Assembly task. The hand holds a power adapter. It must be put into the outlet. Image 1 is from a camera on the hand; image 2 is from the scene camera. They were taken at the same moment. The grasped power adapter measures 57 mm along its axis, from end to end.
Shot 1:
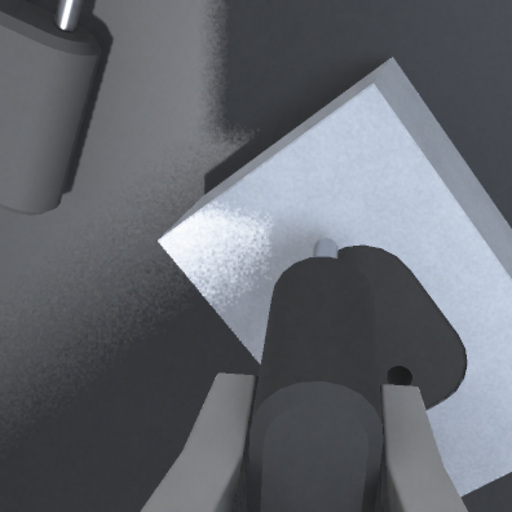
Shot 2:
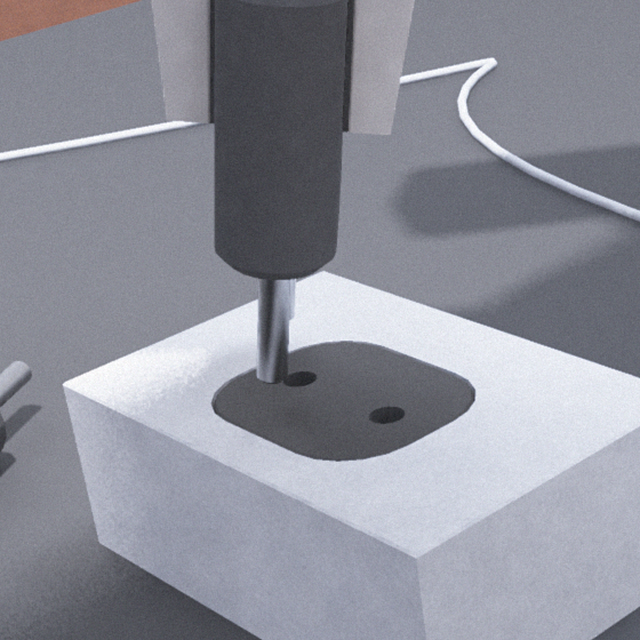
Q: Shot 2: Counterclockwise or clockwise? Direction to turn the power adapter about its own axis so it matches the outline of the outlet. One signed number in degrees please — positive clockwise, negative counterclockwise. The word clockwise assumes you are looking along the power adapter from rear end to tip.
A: -42
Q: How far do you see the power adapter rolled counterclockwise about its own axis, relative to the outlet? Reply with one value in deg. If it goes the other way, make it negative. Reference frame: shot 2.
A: -42
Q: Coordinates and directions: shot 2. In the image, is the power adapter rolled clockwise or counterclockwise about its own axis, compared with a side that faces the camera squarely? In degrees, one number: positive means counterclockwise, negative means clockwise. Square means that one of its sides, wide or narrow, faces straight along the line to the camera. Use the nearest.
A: -3
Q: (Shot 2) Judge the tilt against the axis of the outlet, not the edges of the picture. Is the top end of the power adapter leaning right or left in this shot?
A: Right.
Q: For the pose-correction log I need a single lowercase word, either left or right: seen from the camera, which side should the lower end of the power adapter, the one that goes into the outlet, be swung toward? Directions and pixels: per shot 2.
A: right
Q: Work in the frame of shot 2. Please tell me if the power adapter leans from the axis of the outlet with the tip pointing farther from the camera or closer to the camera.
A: Farther
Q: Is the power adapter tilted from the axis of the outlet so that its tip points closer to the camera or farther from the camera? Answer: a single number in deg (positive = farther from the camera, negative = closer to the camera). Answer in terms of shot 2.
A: 4
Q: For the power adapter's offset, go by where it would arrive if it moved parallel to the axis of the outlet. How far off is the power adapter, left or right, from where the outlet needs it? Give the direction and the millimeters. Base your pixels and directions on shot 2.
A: 8 mm left
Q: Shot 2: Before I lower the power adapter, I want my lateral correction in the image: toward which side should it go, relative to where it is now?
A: The right.
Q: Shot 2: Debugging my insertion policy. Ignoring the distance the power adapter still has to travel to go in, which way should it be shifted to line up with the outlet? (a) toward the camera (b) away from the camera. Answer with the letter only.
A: a
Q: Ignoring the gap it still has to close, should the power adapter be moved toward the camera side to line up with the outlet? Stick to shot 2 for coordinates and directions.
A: Yes
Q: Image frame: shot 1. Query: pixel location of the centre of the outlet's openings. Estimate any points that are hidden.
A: [370, 340]
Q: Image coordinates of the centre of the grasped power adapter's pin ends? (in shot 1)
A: [322, 295]
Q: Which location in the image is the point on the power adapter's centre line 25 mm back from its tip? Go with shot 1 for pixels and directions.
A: [318, 368]
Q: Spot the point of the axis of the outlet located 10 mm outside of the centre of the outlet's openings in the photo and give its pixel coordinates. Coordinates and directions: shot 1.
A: [363, 365]
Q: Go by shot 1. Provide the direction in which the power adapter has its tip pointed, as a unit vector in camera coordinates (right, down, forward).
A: [-0.02, -0.48, 0.88]
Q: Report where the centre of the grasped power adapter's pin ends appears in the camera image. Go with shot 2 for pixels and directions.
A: [276, 347]
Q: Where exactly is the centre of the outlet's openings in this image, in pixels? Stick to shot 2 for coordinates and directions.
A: [342, 396]
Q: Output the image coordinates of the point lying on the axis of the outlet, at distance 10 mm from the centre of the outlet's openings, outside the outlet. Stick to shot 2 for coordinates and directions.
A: [333, 332]
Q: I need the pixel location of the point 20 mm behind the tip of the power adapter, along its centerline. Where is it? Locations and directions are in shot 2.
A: [279, 219]
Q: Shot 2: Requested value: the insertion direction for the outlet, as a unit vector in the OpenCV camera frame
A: [0.09, 0.88, 0.47]
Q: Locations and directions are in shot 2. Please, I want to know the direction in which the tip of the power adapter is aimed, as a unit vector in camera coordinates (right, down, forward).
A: [-0.08, 0.86, 0.51]
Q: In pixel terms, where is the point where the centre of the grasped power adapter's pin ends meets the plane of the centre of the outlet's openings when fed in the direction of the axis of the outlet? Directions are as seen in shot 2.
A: [280, 372]
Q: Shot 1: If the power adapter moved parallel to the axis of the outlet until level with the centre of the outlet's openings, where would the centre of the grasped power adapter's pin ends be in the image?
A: [326, 286]
